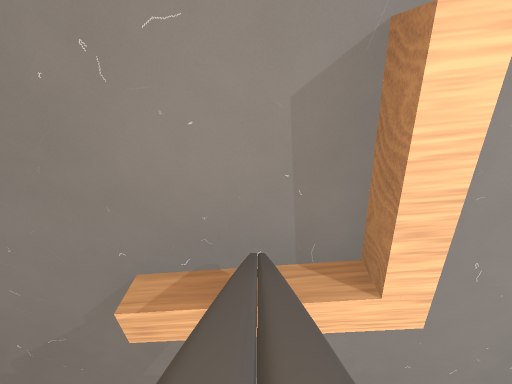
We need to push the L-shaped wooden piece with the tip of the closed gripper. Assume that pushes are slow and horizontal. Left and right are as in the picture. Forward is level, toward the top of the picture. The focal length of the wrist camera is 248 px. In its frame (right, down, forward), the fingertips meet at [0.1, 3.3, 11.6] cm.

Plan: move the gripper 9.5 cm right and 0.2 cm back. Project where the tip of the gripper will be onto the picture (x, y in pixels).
[461, 268]

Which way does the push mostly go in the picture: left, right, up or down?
right

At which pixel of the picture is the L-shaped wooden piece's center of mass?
[320, 255]

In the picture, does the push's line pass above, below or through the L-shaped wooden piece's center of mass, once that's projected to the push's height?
Through it

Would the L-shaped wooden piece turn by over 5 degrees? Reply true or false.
false
